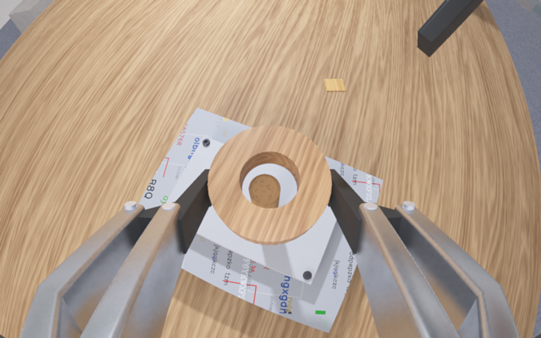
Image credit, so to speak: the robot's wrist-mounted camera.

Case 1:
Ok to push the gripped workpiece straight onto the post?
Yes. It's lined up and straight, so guide it straight on.
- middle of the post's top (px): [264, 187]
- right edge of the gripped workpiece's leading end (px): [325, 186]
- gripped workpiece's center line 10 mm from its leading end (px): [269, 181]
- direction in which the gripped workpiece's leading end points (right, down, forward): [0.00, 0.39, 0.92]
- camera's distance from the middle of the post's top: 13.5 cm
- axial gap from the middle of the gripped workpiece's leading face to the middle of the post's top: 4.5 mm
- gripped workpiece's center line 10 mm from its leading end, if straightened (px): [269, 181]
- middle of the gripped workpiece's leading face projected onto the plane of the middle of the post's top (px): [269, 191]
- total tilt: 0 degrees
